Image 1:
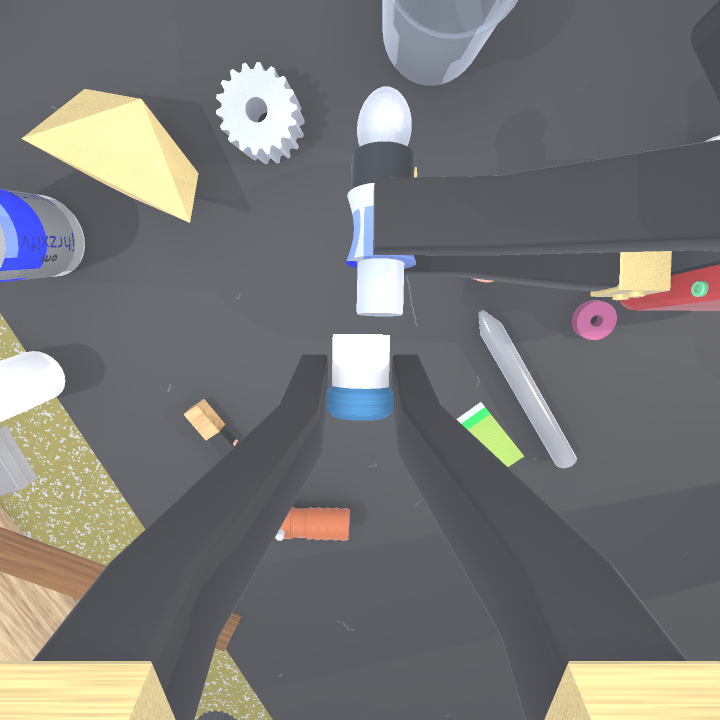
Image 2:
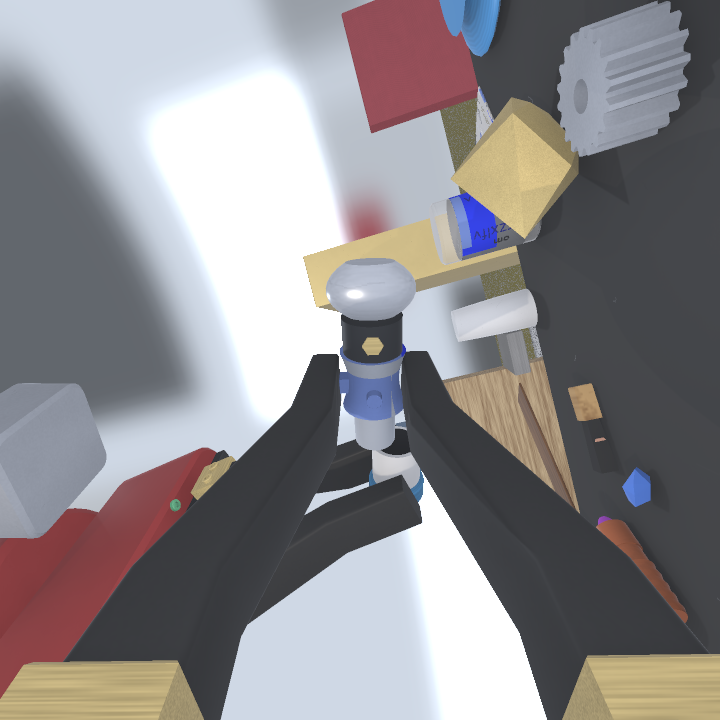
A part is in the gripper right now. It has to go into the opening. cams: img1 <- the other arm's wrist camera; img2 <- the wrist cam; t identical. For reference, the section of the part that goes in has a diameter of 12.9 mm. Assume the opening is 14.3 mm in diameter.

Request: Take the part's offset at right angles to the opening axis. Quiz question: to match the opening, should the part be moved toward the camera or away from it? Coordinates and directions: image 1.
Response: Away from it

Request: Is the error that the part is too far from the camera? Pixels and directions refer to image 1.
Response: No

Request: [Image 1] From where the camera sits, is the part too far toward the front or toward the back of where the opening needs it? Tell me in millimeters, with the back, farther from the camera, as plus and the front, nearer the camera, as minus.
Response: -7.1 mm

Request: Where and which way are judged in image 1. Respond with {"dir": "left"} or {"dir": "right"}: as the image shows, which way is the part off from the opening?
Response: {"dir": "right"}
